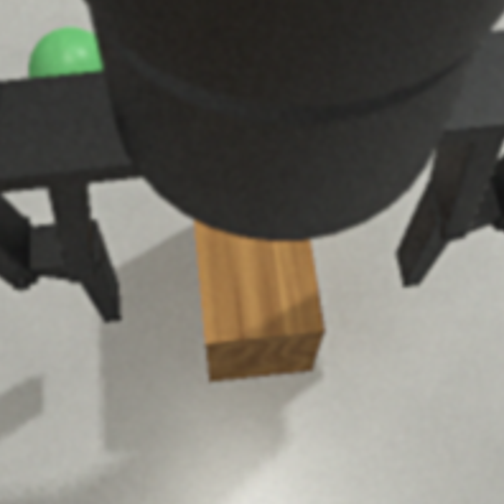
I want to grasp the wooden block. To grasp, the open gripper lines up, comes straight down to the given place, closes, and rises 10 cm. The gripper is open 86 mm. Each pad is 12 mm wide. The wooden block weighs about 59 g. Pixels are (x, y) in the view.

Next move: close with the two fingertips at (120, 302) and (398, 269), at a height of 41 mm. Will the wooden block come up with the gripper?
Yes.
